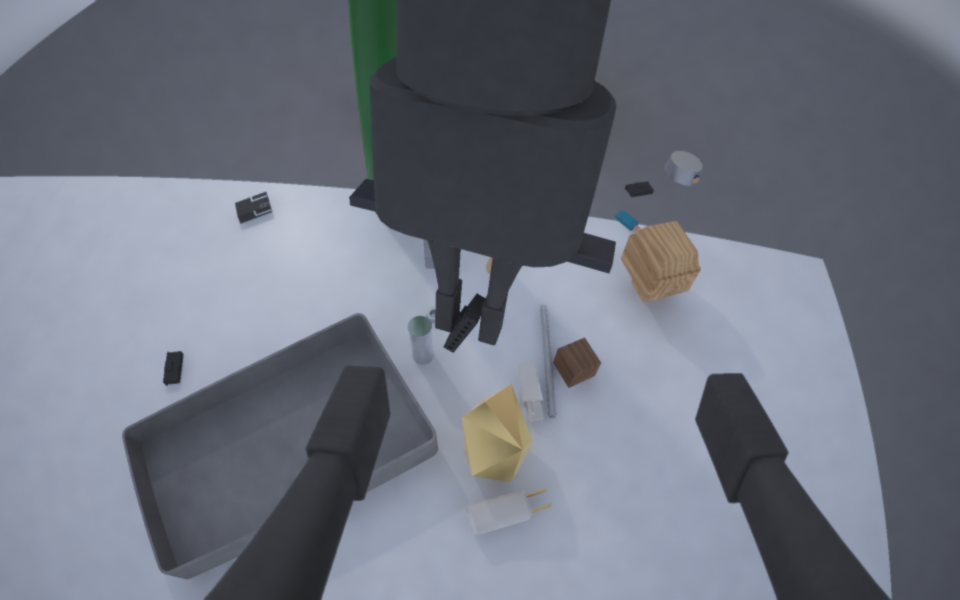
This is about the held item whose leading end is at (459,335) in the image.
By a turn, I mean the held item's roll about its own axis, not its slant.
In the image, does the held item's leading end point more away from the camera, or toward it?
toward
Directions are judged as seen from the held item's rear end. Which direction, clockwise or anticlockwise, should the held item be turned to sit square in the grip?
clockwise
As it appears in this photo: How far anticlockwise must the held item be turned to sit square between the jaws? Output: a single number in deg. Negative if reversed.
21
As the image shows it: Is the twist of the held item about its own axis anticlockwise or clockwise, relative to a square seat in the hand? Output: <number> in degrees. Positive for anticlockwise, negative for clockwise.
-21
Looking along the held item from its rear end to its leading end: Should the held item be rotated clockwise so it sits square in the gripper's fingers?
yes
